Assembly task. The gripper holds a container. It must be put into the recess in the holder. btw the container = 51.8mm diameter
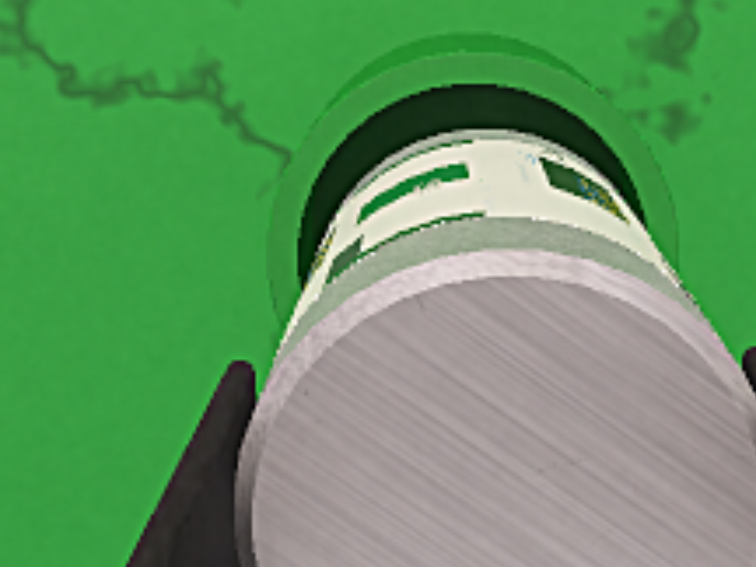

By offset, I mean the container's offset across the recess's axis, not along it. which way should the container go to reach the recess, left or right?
left
